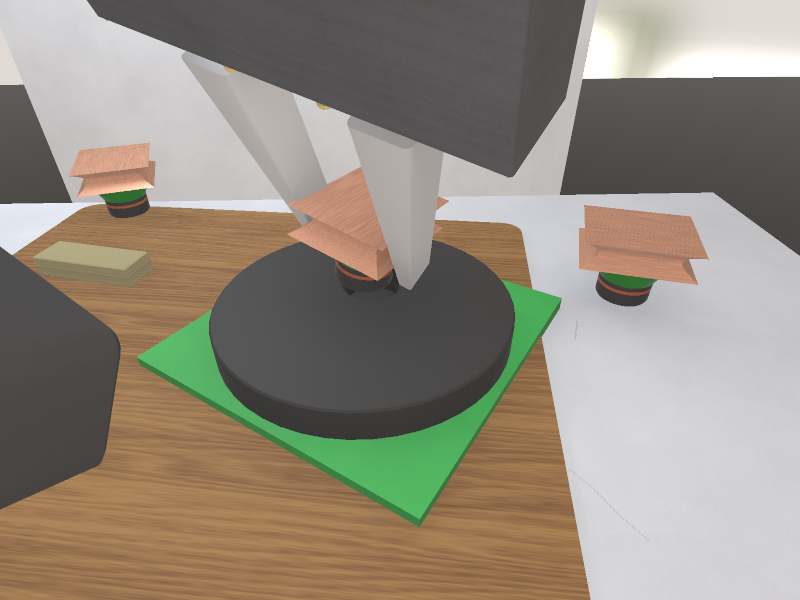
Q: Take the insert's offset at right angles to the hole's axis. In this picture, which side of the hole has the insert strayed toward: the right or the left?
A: It has strayed toward the left.
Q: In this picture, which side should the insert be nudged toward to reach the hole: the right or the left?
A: It should be nudged toward the right.
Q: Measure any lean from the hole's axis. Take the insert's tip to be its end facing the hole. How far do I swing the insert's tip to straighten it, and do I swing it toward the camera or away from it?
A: 5°, toward the camera
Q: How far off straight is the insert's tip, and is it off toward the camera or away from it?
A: 5°, away from the camera
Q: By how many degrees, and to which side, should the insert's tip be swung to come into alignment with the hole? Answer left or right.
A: 8 degrees, right
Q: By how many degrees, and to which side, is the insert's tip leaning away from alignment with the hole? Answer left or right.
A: 8 degrees, left
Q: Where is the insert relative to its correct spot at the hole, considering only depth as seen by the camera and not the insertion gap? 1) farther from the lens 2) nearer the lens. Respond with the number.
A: 2
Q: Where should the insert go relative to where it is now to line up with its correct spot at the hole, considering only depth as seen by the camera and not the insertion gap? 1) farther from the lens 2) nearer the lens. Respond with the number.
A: 1
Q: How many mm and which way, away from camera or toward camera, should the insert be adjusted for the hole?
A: 6.1 mm away from the camera.
